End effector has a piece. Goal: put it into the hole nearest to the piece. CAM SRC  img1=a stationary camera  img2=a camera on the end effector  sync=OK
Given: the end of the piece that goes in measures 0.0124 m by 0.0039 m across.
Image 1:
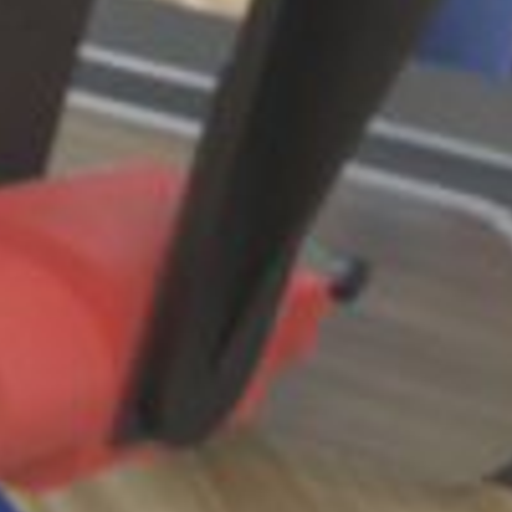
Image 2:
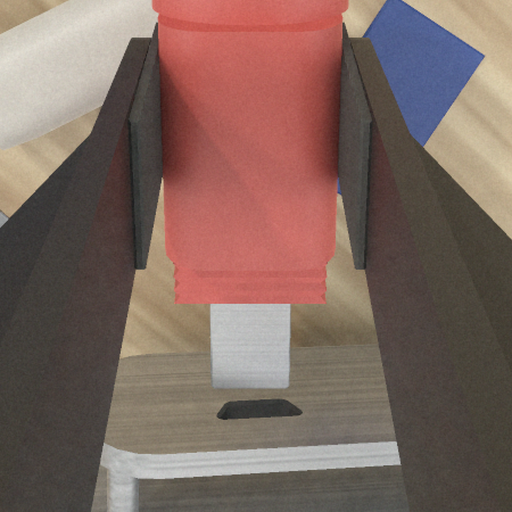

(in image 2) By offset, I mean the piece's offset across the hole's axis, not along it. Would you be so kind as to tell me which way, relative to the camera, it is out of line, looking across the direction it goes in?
Toward the camera
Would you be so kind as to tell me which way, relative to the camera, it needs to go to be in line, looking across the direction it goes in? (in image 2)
Away from the camera
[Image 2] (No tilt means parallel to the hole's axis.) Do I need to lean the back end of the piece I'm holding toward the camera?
No.
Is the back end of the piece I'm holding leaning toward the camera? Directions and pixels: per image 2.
Yes.
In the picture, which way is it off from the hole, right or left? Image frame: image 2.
left
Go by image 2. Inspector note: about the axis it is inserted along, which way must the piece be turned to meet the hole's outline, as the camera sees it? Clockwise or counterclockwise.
counterclockwise
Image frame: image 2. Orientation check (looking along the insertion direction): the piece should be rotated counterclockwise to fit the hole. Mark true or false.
True
